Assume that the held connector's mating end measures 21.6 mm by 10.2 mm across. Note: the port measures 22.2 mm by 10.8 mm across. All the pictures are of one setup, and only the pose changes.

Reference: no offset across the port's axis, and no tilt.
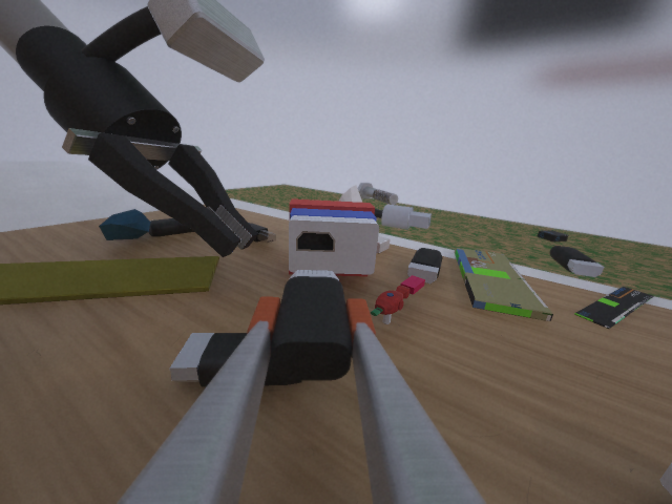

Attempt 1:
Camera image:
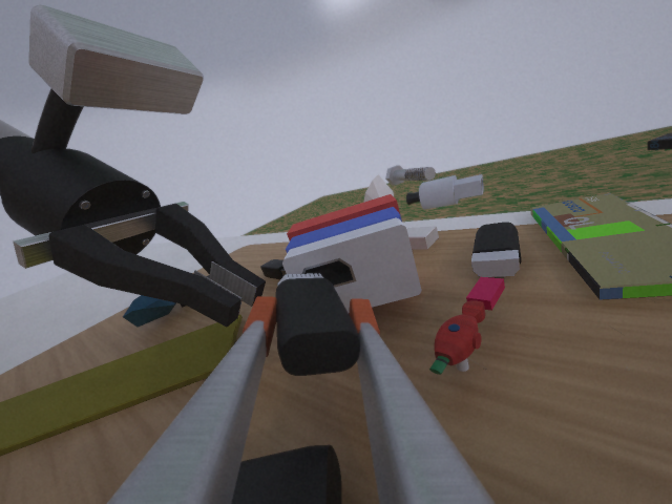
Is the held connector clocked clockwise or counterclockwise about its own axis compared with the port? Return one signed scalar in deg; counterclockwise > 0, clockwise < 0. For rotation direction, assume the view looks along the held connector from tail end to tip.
-21
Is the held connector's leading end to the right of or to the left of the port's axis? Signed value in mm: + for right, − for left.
-9.3
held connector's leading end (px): (302, 284)
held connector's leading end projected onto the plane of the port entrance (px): (303, 281)

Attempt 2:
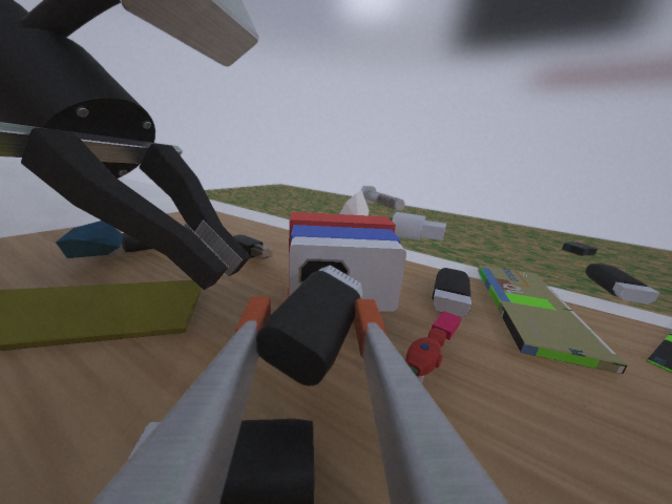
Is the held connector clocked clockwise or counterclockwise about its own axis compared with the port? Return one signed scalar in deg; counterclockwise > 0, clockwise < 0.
-22
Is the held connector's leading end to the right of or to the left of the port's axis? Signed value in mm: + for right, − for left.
6.7
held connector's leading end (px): (340, 282)
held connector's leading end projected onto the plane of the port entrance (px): (338, 270)

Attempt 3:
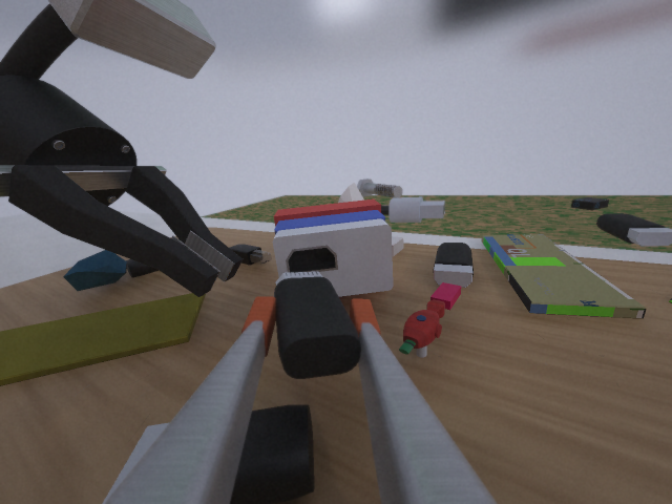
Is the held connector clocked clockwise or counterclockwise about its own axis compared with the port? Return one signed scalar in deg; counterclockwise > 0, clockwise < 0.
-9
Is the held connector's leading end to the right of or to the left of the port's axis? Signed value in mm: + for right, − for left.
-4.3
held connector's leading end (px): (300, 282)
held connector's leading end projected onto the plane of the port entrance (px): (302, 271)

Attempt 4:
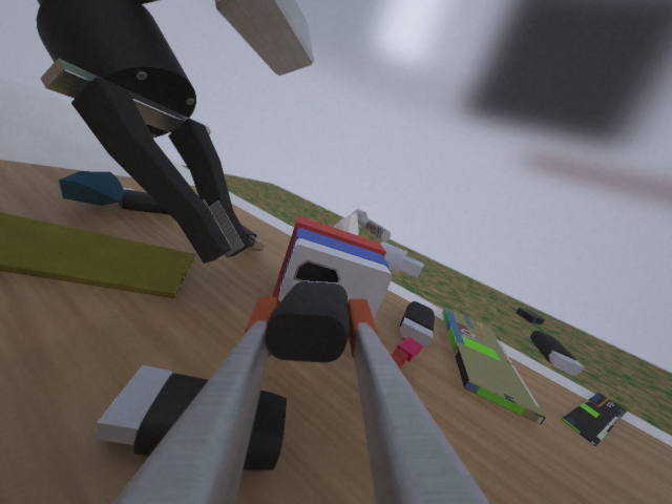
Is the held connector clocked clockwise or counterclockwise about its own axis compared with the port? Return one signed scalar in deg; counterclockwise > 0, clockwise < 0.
17
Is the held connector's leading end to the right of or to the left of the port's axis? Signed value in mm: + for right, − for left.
0.7
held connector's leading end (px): (320, 292)
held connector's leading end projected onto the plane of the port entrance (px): (319, 271)

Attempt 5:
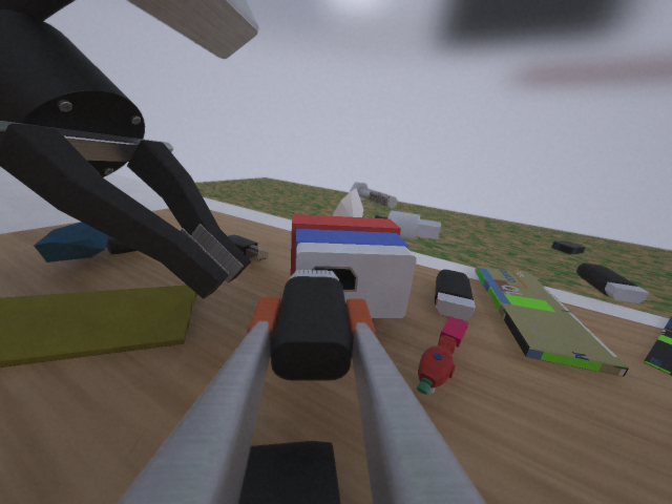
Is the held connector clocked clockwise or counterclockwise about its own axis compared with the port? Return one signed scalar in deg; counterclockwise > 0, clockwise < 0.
1
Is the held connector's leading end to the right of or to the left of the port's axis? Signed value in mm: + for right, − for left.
-8.0
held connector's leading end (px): (314, 280)
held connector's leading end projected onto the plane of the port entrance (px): (313, 275)

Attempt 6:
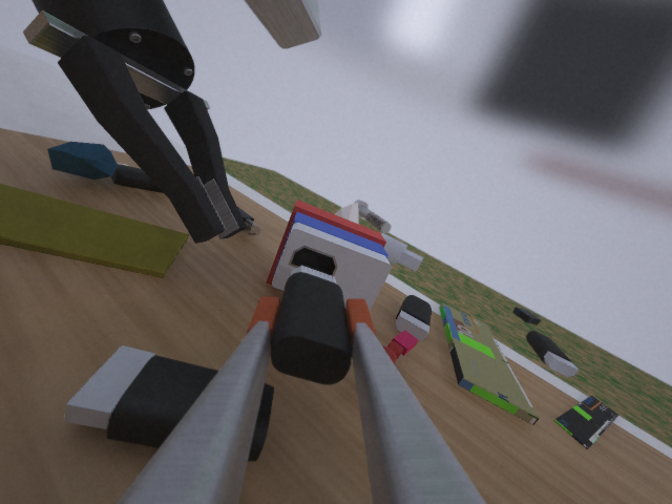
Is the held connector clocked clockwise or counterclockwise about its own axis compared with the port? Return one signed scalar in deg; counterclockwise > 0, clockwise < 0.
0
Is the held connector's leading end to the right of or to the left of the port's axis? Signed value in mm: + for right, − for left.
0.0
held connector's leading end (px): (314, 280)
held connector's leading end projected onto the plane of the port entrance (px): (314, 261)

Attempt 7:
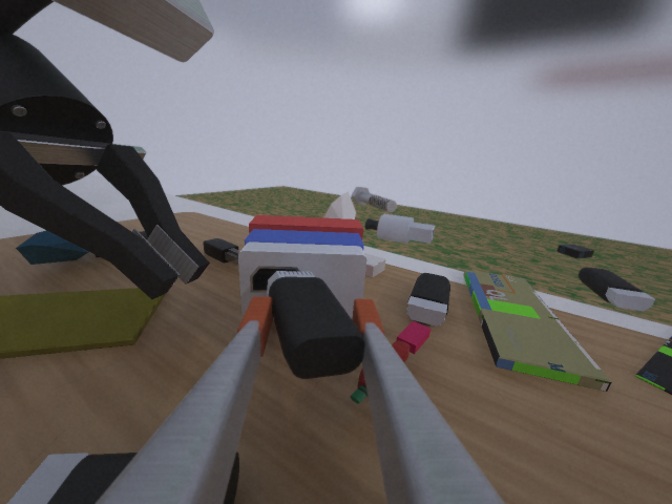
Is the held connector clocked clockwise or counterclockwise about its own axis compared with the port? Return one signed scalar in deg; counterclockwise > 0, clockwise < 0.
-7
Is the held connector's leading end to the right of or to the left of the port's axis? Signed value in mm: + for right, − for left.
6.6
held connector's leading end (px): (292, 282)
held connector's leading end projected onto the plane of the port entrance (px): (293, 278)
